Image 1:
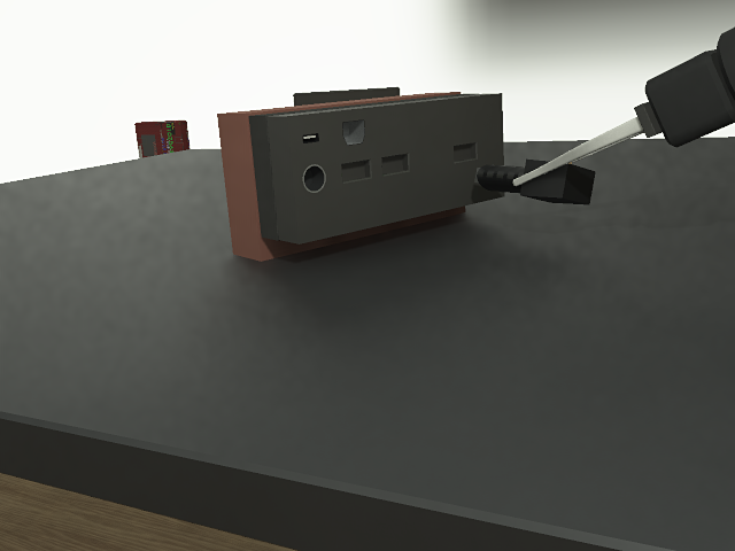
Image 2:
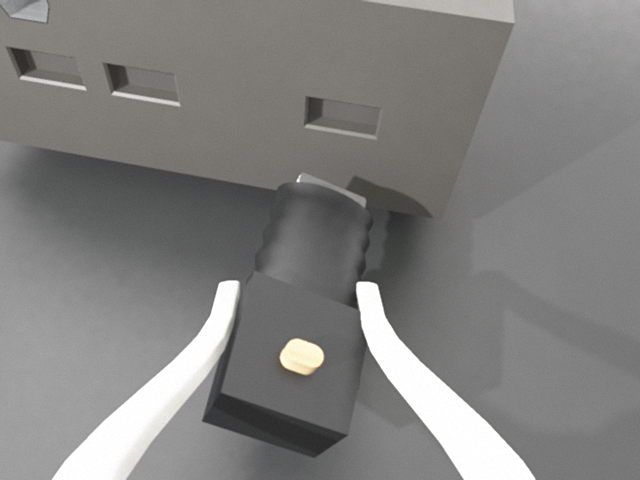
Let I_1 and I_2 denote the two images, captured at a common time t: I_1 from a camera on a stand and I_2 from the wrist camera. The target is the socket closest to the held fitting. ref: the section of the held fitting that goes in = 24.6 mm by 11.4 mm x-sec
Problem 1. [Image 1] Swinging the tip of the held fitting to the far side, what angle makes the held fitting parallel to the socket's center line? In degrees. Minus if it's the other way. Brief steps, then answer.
If it were straight, the held fitting would be seen about 49° from end-on
It's seen about 49° from end-on
Its back end leans 49 - 49 = 0°
Final answer: 0
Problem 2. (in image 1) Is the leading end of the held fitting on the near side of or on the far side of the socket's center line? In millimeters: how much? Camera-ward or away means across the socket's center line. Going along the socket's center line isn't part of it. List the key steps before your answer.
Image 1: tip at (485, 177), socket at (465, 152)
Image 2: tip at (328, 194), socket at (342, 118)
Let g be the gap along the axis, d the offset away from image 1's camera, and s the offset downward in image 1
s ≈ 18.0 mm
In image 1 it looks 16.5 mm out along the axis: 0.73 g + 0.68 d - 0.01 s = 16.5
In image 2 it looks 1.9 mm across the axis (right is positive): 1.0 d - 0.07 s = 1.9
Solving: g = 19.9 mm, d = 3.2 mm
Final answer: Far side, 3.2 mm
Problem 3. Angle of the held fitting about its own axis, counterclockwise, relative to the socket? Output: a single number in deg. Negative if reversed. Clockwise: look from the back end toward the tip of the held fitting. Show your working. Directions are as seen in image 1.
Across its tip, its midline runs from (484, 184) to (487, 170)
Matched to the socket, that would run from (486, 184) to (485, 170)
So it's rolled about 17° clockwise
Final answer: -17
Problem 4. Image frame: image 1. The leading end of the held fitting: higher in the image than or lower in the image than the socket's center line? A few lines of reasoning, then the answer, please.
Tip at (485, 177), socket at (465, 152)
Gap along the axis ≈ 19.9 mm
Pushed straight in, it lands at (466, 176)
Its miss has a component of 23.2 px toward the bottom of the picture
Scale that way ≈ 1.29 px/mm
Offset = 23.2 / 1.29 = 18.0 mm
Final answer: Lower
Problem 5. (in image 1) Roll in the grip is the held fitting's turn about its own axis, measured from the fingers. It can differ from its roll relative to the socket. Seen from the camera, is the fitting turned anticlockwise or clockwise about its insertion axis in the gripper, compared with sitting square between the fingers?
Clockwise
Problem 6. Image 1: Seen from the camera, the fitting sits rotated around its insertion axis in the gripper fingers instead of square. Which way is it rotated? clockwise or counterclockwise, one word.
clockwise
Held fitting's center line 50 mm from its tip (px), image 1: (538, 181)
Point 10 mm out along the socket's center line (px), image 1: (475, 153)
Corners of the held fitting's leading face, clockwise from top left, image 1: (477, 167), (496, 173), (494, 186), (474, 182)
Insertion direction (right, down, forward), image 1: [-0.64, -0.15, 0.75]
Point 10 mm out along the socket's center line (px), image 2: (337, 136)
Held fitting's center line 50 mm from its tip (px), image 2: (299, 314)
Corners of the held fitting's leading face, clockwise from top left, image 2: (303, 172), (364, 197), (352, 216), (292, 191)
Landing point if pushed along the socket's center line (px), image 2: (337, 157)
